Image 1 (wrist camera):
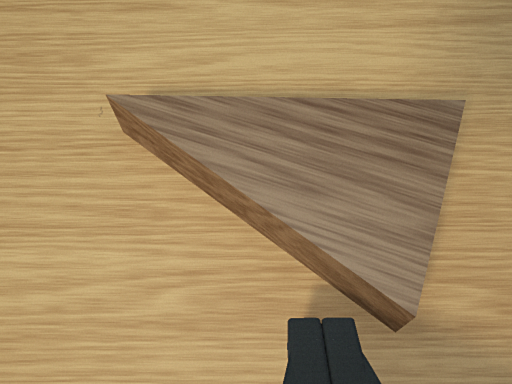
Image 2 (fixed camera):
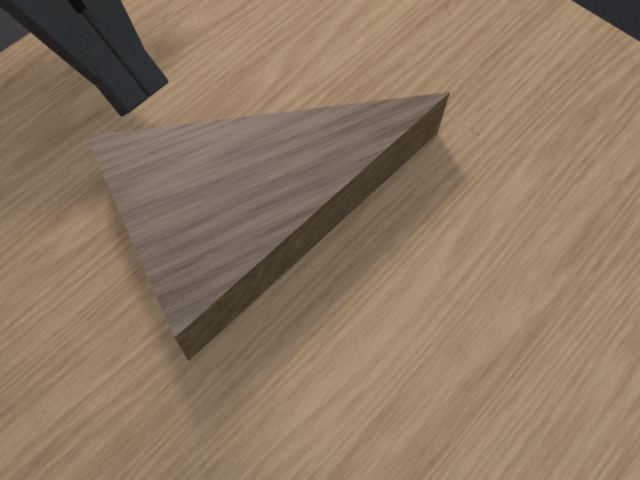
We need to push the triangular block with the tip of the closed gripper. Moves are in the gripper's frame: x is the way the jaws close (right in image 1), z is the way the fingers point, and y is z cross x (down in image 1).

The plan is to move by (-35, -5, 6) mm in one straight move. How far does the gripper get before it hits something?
All the way

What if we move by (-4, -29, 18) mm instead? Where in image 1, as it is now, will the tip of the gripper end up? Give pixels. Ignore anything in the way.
(303, 207)

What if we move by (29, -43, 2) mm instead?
(446, 187)
